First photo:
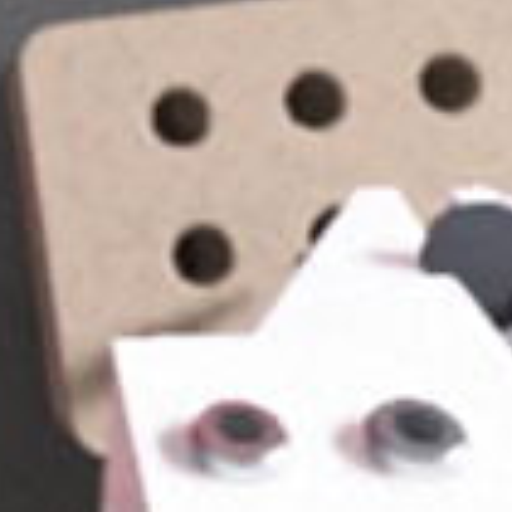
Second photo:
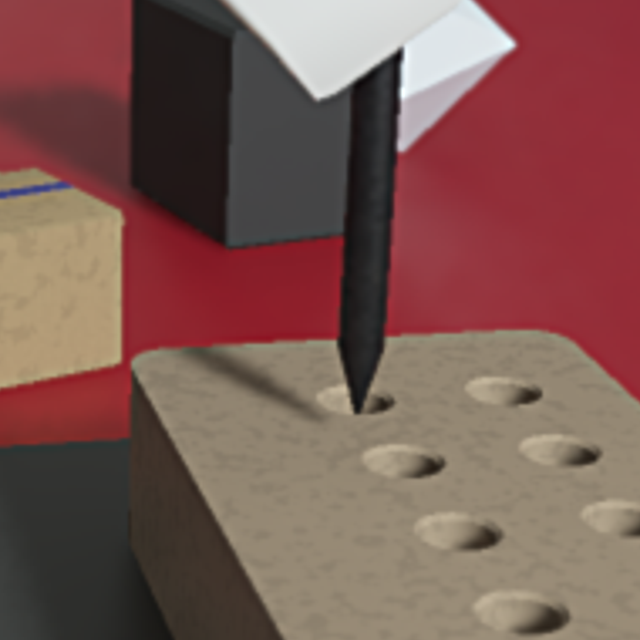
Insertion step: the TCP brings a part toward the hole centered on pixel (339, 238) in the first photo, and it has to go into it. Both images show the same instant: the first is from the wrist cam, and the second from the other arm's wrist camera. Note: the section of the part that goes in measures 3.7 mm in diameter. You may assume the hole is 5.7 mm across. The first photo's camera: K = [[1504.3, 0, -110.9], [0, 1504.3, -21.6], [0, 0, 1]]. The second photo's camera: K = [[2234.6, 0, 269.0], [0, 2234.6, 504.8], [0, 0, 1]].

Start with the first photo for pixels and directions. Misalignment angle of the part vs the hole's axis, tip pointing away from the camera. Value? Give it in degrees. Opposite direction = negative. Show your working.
Tip at [298, 271]
30 mm back along its center line: [408, 267]
If it were straight, that would be at [408, 267]
The difference has a component of 0.0 px further from the camera
At about 13.8 px/mm, that's 0.0 / 13.8 = 0.0 mm
Its back end leans asin(0.0 / 30) = 0° that way
Answer: 0
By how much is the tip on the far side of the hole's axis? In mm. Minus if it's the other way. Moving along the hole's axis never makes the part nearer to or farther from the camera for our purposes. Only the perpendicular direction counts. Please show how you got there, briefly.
The first photo: tip at [298, 271], hole at [339, 238]
The second photo: tip at [357, 413], hole at [403, 461]
Let g be the gap along the axis, d the offset away from the first photo's camera, and s the offset downward in the first photo
s ≈ 2.7 mm
In the first photo it looks -4.0 mm out along the axis: 0.28 g + 0.96 d - 0.03 s = -4.0
In the second photo it looks 3.5 mm out along the axis: 0.92 g - 0.38 d - 0.11 s = 3.5
Solving: g = 2.2 mm, d = -4.7 mm
Answer: -4.7
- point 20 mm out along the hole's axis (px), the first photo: [411, 230]
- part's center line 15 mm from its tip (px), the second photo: [368, 230]
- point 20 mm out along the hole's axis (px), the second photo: [421, 212]
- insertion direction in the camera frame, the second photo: [-0.04, 0.91, 0.41]
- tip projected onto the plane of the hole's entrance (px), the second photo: [355, 439]
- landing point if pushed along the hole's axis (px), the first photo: [292, 271]
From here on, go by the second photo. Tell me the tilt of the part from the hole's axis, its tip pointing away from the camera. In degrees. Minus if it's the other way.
0
